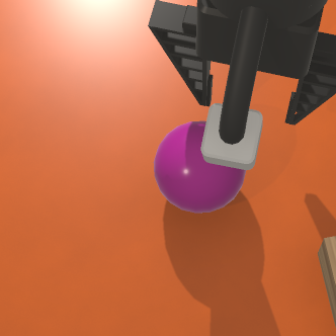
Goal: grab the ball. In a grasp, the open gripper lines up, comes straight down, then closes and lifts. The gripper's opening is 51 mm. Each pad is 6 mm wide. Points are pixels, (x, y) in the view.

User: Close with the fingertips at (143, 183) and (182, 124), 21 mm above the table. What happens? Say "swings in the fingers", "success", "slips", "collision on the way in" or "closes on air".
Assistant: slips
